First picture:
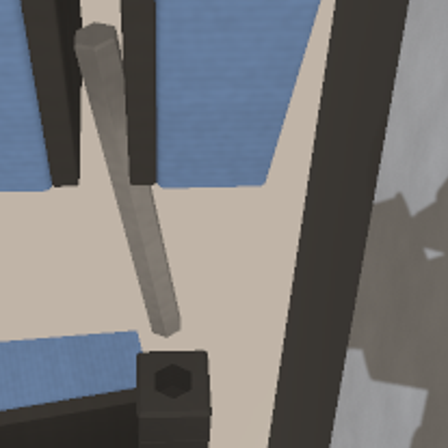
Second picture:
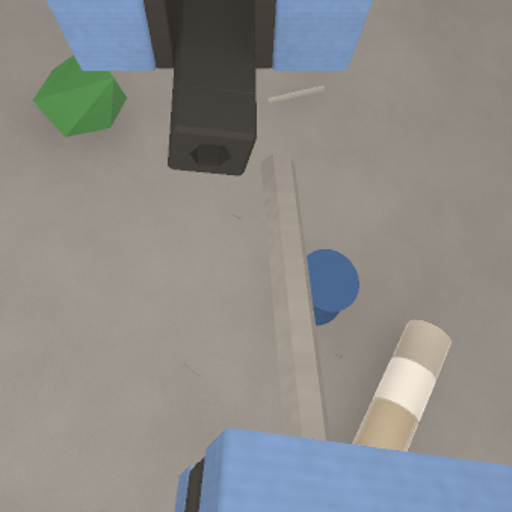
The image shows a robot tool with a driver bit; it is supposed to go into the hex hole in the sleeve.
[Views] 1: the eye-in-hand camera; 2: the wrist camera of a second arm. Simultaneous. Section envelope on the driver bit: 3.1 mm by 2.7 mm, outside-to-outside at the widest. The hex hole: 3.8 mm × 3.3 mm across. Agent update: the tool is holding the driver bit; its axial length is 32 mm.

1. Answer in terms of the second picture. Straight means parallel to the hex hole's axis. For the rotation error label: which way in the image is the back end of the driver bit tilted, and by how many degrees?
Right, 2°
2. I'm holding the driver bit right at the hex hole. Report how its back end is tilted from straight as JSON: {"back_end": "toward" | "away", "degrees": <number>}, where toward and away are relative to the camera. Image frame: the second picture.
{"back_end": "toward", "degrees": 8}
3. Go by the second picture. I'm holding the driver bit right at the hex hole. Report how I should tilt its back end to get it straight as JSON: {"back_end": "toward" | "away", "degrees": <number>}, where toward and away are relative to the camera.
{"back_end": "away", "degrees": 8}
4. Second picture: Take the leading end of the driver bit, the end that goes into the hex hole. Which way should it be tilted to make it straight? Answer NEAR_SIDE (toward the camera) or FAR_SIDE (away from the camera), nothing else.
NEAR_SIDE
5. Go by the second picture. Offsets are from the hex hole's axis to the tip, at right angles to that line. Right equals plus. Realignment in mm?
-6 mm
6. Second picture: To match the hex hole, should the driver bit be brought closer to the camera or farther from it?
Closer
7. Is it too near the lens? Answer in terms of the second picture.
No
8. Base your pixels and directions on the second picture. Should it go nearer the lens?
Yes
